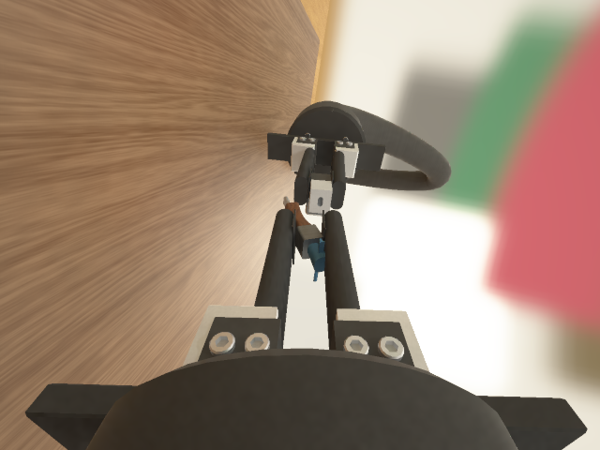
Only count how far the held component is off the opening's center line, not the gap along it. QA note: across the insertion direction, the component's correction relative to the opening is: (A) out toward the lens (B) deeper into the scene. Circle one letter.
B
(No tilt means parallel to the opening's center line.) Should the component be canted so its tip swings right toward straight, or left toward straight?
Right
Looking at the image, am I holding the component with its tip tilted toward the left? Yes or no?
Yes
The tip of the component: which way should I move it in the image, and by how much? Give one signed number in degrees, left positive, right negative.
-20.9°
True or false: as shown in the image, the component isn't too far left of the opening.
False
